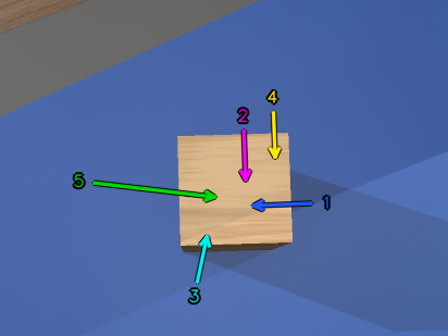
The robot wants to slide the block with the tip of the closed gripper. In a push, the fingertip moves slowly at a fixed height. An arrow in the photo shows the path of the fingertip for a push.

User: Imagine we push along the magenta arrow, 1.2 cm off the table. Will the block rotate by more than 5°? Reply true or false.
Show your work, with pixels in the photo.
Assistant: The push goes from [243, 130] to [245, 179].
In the photo, it goes mostly down.
The center of mass is at [230, 199]. Projected to the push's height, it's at [227, 205].
The push's line passes right of the center of mass.
Pushing down, right of the center of mass, turns it clockwise.
Answer: true
